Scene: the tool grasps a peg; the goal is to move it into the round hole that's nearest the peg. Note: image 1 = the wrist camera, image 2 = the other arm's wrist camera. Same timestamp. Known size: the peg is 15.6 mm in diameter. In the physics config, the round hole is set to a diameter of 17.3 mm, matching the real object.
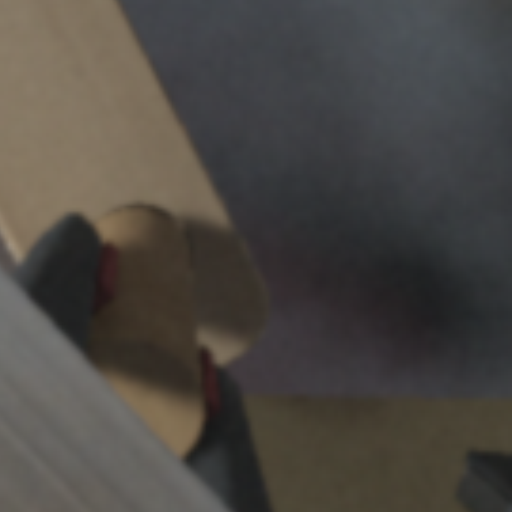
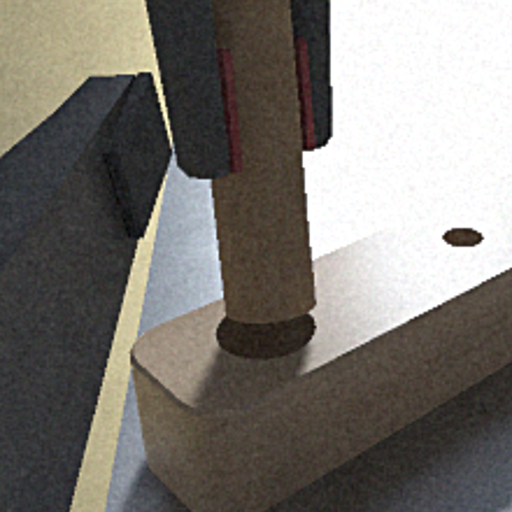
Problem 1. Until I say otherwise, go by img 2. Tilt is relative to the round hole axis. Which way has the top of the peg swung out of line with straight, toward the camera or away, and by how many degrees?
Away from the camera, 15°

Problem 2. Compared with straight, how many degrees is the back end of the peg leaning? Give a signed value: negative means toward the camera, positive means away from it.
+15°

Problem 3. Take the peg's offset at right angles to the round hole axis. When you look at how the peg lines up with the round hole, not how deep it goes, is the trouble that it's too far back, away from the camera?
Yes
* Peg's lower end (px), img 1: (135, 261)
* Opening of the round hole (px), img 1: (136, 262)
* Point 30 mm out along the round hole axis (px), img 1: (196, 326)
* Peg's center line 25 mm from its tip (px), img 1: (133, 317)
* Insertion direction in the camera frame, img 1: [-0.25, -0.24, 0.94]
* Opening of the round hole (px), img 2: (266, 329)
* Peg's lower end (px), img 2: (271, 307)
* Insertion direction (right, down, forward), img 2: [-0.05, 0.87, 0.49]
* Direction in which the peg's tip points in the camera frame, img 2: [0.03, 0.97, 0.25]
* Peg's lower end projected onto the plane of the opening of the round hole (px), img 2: (272, 324)
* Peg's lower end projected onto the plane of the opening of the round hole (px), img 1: (129, 254)

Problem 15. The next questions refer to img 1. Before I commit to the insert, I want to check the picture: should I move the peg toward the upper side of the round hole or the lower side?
Move it toward the lower side in the picture.

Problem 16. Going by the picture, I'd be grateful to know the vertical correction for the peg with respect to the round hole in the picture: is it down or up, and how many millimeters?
Down, 1.2 mm
